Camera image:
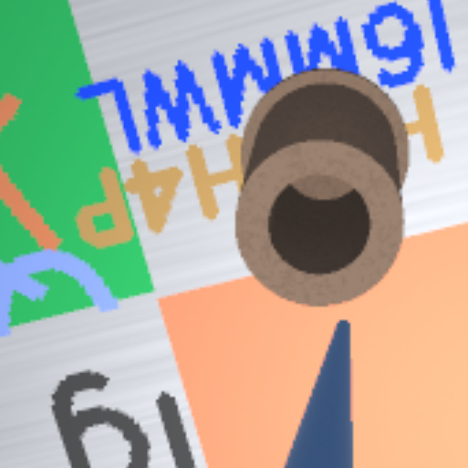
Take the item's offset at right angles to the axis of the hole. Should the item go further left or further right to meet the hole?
left
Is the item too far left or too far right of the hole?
right
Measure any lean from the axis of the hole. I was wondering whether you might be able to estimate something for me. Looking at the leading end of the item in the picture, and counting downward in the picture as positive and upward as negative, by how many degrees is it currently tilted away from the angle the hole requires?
-6°
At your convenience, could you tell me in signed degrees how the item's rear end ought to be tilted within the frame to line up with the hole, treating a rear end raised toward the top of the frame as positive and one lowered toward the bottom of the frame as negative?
+6°
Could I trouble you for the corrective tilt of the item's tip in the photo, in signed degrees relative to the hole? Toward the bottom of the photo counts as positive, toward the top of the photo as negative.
+6°
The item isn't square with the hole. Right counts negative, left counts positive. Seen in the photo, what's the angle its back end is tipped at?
3°
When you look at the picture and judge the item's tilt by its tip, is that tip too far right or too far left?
The tip is too far right.
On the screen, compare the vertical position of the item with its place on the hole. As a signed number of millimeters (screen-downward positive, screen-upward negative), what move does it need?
-1.4 mm
